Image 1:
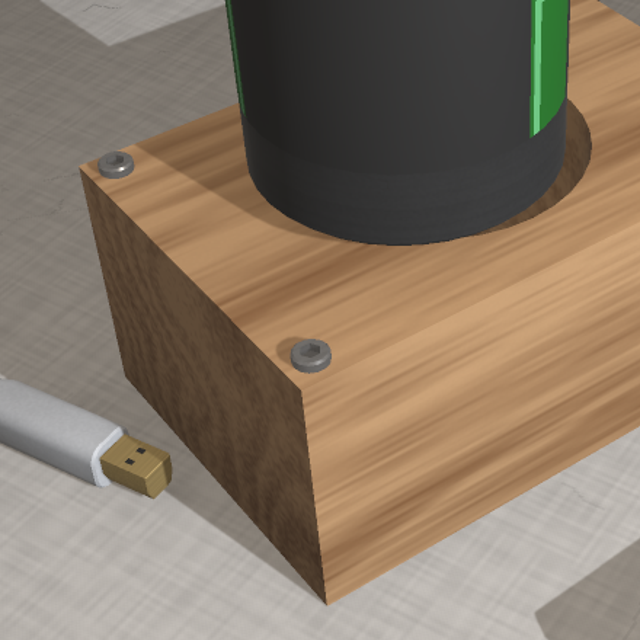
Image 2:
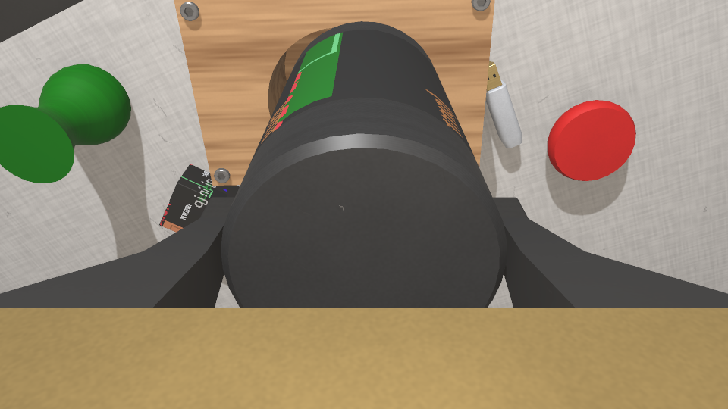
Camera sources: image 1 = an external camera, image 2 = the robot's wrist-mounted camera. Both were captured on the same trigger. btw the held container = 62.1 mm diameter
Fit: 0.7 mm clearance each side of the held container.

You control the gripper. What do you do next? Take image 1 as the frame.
Shift the held container 6 mm right and 8 mm farther from the camera. Then push it straight in.

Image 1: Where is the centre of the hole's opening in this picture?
(434,142)

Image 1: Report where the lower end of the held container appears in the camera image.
(406,154)

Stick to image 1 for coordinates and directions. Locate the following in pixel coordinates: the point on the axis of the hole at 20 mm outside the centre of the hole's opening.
(431,56)

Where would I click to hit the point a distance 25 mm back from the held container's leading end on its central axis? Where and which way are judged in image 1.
(401,42)

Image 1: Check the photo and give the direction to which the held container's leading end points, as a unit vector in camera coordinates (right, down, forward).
[0.01, 0.74, 0.67]

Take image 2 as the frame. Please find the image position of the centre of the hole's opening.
(342,104)

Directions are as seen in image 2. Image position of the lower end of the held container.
(363,98)

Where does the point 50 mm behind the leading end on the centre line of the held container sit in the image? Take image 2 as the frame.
(363,147)

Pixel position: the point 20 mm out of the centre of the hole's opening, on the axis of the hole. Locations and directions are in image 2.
(341,122)

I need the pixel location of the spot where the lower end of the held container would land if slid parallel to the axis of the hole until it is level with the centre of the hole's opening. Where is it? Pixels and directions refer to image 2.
(363,96)

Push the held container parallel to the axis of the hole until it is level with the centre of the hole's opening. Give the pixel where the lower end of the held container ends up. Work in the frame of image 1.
(407,166)
